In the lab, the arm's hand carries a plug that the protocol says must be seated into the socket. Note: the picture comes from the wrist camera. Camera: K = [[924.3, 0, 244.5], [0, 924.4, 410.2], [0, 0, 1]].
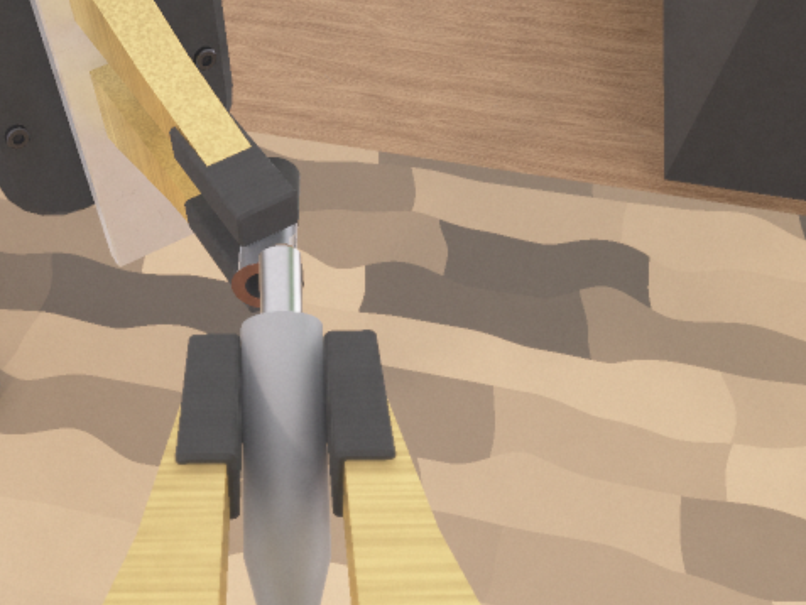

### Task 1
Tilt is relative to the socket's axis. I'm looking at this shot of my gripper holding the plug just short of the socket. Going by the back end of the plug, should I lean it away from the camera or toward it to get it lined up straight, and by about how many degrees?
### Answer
Toward the camera, 15°
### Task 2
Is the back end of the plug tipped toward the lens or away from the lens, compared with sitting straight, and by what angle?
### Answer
Away from the lens, 15°
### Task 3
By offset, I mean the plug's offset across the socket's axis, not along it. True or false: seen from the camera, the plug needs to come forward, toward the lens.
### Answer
False
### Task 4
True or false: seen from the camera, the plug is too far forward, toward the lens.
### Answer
True
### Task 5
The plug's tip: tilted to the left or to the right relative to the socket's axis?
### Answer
left
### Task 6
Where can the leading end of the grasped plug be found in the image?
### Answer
x=280, y=250
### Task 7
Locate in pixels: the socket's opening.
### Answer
x=265, y=286
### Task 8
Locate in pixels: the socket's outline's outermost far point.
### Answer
x=264, y=299
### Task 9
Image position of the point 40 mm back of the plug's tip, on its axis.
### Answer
x=287, y=554
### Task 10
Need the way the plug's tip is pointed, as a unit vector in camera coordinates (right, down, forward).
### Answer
[-0.01, -0.95, 0.31]
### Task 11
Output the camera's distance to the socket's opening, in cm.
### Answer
13.9 cm
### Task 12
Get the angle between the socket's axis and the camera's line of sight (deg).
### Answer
49°
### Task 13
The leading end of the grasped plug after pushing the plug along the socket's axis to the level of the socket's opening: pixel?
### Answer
x=282, y=215
